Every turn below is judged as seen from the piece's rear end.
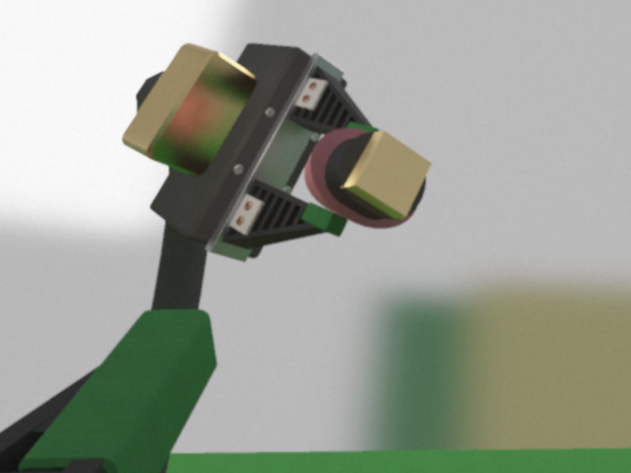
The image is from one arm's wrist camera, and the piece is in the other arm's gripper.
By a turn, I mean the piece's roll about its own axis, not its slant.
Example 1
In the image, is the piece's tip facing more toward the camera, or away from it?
toward
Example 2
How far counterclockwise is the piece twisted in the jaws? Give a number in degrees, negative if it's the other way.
6
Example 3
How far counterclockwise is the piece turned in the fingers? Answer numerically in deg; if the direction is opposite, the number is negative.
6
